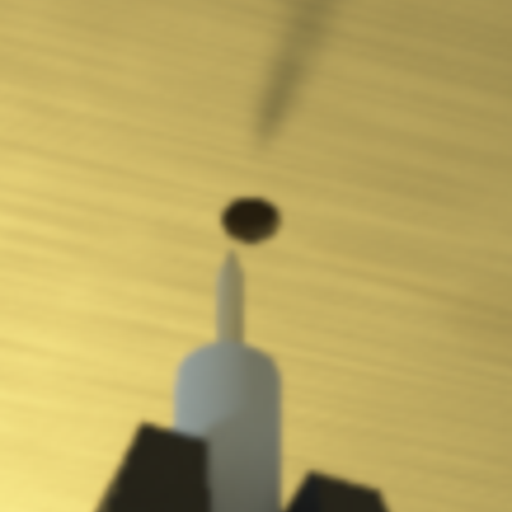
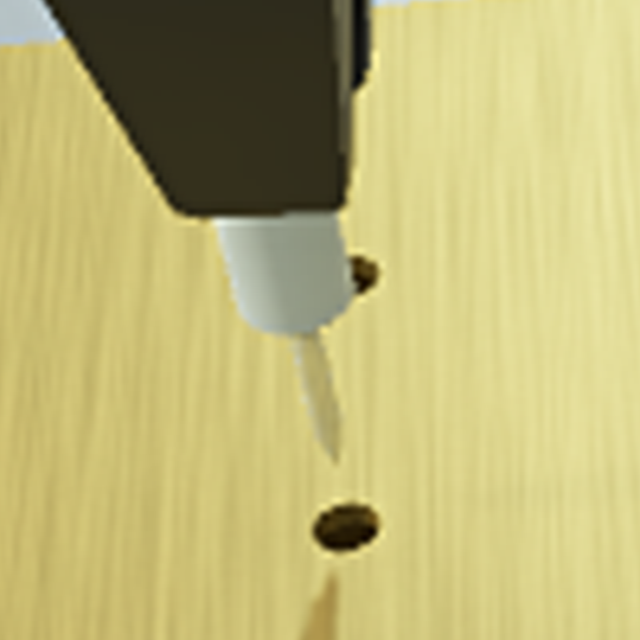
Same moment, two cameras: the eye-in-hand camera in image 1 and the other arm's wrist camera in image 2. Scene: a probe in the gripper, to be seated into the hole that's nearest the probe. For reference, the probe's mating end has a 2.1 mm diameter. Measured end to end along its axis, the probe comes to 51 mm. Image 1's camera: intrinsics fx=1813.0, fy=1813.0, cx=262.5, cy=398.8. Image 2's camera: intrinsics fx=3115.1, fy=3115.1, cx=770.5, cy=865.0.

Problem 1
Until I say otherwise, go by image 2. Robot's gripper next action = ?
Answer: Shift the probe 1.5 mm toward the camera. Then slide it straight in.
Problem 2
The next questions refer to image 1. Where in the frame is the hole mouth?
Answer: [251, 220]
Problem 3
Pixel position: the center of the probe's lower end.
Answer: [231, 250]
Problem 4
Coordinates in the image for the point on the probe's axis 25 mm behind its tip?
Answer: [225, 480]
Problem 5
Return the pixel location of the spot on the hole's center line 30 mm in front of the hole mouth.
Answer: [247, 490]
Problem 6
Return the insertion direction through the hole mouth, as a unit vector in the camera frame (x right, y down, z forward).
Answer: [0.00, -0.69, 0.72]
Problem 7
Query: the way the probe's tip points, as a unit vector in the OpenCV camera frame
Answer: [0.00, -0.69, 0.72]
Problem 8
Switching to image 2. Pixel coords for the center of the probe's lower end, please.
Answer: [336, 463]
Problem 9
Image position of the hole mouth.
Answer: [346, 527]
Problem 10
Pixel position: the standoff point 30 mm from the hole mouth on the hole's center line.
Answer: [262, 182]
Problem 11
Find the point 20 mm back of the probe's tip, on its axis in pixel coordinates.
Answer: [281, 235]
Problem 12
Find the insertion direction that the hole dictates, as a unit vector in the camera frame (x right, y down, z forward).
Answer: [0.07, 0.63, 0.77]
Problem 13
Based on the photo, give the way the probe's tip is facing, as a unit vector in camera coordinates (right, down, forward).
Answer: [0.07, 0.63, 0.77]
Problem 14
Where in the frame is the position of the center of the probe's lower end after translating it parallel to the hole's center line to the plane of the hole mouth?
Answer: [348, 511]
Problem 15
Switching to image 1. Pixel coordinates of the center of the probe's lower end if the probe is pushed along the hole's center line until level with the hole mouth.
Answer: [232, 214]
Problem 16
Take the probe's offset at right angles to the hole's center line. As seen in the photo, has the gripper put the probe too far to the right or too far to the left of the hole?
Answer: It has put it too far to the left.
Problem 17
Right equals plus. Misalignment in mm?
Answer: -1.5 mm
